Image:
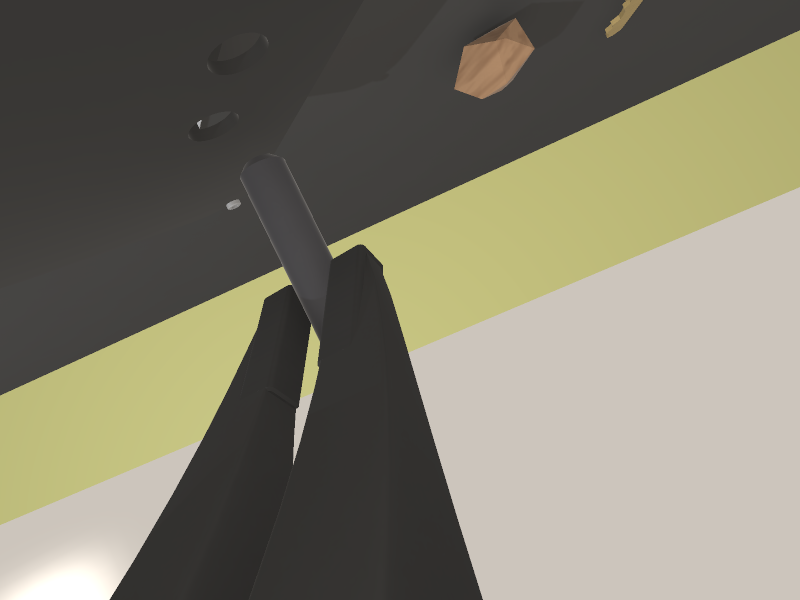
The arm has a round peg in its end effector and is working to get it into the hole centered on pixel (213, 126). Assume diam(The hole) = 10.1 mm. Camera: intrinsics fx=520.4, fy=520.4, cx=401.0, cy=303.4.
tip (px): [259, 162]
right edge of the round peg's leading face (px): [273, 155]
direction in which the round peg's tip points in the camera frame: [-0.44, -0.90, 0.02]
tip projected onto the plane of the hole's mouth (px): [241, 129]
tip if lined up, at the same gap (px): [232, 161]
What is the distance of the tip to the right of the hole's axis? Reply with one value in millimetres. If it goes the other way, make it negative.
4.5
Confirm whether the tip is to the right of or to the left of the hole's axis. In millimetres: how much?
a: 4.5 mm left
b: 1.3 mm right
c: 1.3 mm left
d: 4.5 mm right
d
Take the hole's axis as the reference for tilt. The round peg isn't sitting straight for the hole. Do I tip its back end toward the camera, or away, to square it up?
Away
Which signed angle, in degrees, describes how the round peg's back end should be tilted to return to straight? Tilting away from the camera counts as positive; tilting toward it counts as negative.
+3.0°
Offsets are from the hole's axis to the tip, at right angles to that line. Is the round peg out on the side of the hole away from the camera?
Yes
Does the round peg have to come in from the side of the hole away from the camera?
Yes
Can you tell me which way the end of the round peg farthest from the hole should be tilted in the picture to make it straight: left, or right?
Right
